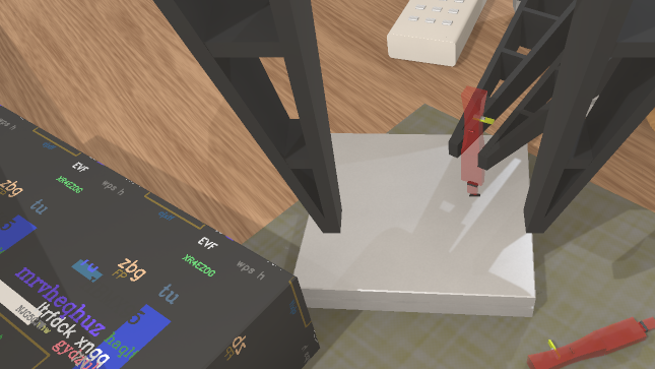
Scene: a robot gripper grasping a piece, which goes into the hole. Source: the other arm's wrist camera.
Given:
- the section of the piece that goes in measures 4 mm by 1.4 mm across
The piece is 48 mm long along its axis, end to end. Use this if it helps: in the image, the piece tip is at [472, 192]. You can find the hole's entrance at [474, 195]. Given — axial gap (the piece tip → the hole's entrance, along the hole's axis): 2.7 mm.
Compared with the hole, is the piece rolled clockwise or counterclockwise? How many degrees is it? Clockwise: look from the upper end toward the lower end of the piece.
Can't tell exactly from this view: somewhere between 29° clockwise and 5° counterclockwise. I'd look again from closer, or from another side.
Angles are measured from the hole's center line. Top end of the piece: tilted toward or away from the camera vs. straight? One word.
toward
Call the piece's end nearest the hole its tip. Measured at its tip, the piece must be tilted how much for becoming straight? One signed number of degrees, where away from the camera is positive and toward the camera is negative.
-2°
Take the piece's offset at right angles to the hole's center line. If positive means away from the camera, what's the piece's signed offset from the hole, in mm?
-1.5 mm
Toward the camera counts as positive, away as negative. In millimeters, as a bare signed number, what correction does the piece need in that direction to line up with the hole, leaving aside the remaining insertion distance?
-1.5
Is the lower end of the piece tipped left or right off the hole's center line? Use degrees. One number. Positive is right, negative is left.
+1
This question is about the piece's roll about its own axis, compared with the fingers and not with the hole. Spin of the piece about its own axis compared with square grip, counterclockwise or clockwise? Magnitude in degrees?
Unclear from this view: somewhere between 13° clockwise and 21° counterclockwise. A closer look or another angle would help.
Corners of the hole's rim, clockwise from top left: [469, 193], [480, 193], [480, 196], [469, 196]
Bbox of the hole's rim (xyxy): [469, 193, 480, 196]
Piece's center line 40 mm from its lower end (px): [473, 111]
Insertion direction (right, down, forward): [0.05, 0.63, 0.77]
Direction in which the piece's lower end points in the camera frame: [0.07, 0.60, 0.79]
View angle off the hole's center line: 45°
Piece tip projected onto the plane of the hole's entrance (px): [472, 197]
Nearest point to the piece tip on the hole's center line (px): [475, 190]
